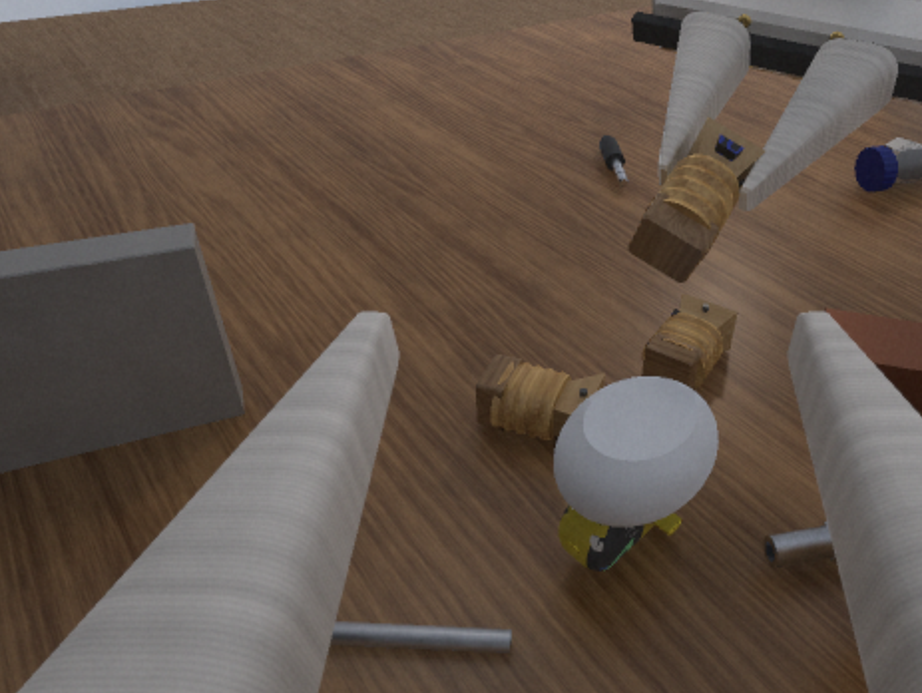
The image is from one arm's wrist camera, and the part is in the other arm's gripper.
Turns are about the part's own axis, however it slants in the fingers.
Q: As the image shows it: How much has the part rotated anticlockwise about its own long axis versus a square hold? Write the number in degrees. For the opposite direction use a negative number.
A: -22
